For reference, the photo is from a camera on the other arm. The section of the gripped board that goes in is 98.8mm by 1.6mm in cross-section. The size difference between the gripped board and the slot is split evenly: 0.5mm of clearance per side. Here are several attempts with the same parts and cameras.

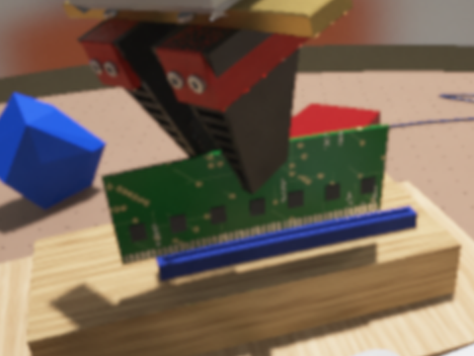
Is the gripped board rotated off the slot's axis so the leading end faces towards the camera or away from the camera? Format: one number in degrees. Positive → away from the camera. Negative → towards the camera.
+8
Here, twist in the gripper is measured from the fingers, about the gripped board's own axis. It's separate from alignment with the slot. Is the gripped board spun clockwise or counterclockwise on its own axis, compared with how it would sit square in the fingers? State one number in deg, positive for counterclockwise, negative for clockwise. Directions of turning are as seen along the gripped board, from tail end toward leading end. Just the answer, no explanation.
-31
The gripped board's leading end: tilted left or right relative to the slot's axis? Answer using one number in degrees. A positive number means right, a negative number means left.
-2

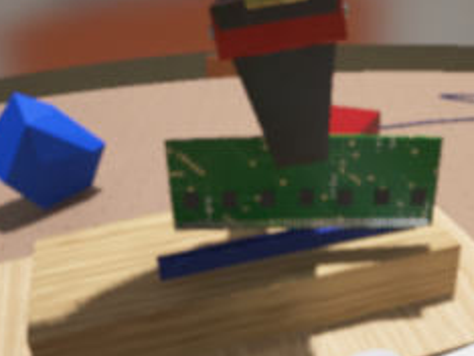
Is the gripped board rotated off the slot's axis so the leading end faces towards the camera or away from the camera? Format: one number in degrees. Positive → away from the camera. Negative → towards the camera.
0
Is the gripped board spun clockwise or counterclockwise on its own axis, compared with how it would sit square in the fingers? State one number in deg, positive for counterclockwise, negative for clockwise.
-1
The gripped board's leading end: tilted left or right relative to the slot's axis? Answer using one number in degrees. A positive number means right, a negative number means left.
-2

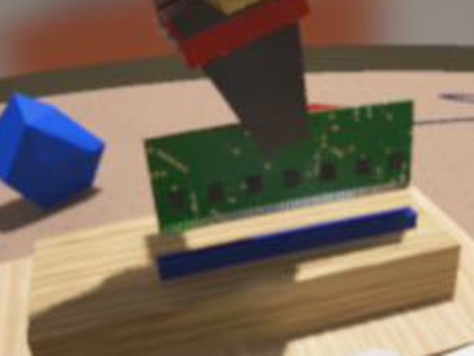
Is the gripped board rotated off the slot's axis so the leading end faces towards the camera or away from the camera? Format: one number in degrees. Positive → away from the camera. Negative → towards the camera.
0
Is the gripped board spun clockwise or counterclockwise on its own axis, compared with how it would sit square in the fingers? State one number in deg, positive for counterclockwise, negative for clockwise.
0
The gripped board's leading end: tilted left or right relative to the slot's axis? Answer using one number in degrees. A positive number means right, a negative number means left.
0

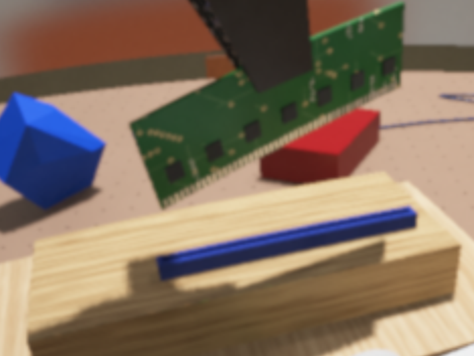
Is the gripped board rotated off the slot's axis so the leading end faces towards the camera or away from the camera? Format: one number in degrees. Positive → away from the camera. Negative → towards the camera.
+21
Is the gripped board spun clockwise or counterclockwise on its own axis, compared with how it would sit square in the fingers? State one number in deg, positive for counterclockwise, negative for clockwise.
+12
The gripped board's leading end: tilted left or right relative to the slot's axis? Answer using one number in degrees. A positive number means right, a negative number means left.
+3

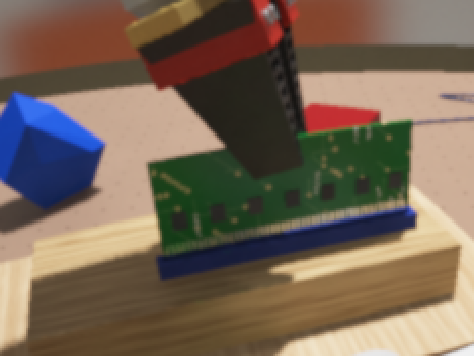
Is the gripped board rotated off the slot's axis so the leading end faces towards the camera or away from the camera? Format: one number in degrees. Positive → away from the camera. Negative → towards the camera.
0
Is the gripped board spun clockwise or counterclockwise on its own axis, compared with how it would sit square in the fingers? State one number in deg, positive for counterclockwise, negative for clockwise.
+26
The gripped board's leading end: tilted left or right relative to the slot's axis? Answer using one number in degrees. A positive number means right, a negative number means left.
0

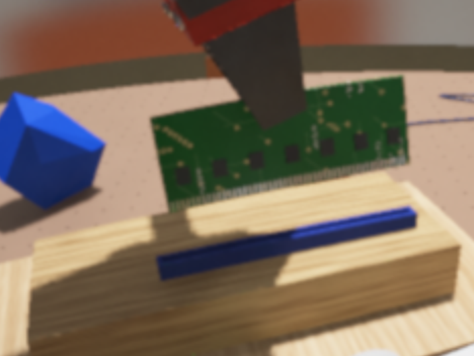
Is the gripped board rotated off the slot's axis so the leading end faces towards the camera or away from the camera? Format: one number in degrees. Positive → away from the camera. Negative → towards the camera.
-9
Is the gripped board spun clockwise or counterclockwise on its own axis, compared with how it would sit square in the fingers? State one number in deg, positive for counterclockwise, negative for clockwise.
-1
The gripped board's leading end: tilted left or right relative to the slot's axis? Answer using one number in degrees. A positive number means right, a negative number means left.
+4
